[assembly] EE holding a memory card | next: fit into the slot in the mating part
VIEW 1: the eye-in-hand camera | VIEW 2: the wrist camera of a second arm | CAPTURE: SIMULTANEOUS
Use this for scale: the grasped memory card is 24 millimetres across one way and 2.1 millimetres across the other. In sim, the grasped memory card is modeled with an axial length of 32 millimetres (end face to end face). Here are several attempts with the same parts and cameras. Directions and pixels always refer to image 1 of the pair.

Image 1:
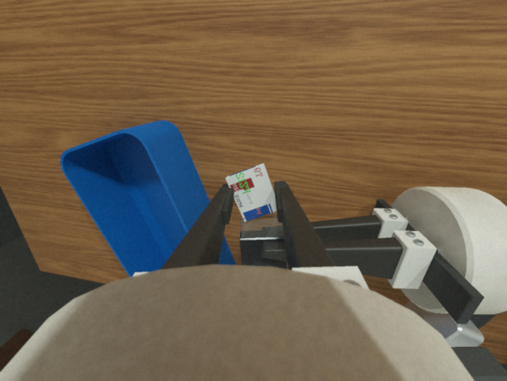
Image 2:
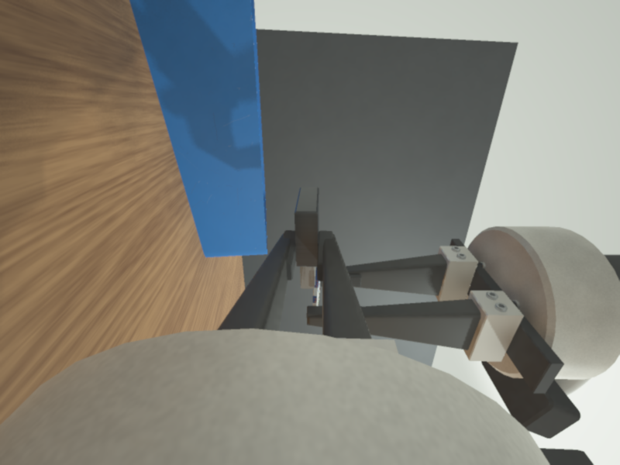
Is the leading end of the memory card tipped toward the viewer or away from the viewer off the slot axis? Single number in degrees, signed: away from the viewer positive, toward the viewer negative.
-1

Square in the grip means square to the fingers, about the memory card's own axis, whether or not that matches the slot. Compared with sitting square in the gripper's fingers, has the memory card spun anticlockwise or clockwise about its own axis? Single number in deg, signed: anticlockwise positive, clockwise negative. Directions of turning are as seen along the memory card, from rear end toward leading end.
5

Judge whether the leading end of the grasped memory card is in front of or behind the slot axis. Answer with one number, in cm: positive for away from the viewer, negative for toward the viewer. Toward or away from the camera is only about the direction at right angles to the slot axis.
-0.44
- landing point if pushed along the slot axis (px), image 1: (262, 220)

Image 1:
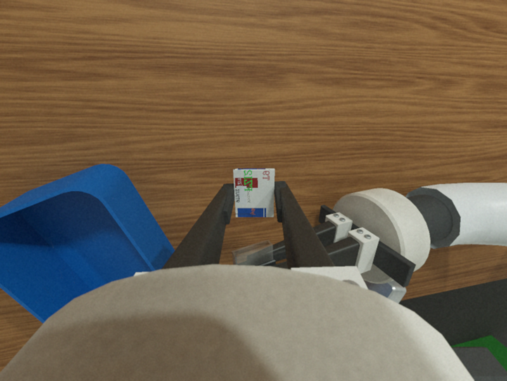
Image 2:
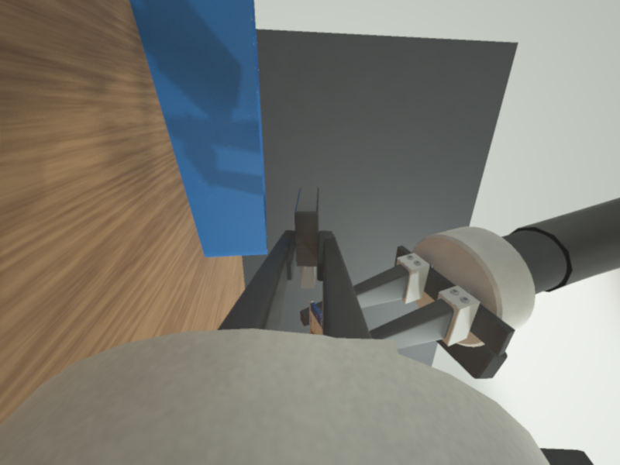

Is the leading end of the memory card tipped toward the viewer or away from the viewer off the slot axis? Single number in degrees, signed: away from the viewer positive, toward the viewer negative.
-1

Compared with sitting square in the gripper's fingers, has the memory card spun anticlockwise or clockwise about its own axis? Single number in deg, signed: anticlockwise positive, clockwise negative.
0

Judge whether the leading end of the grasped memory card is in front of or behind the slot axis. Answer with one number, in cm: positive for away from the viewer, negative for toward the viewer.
-0.49
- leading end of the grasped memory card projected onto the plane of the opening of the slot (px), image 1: (256, 252)
